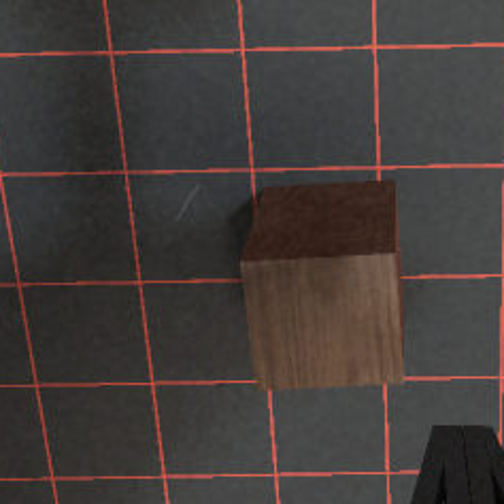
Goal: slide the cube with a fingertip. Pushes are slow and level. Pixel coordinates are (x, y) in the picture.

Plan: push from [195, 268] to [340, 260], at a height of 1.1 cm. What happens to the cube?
It slides along with almost no turn.
